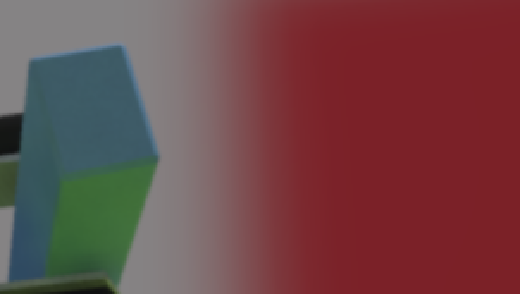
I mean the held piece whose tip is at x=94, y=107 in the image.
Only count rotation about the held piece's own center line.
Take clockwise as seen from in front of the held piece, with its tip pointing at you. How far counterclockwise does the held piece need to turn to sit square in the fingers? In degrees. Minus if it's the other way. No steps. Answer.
-13
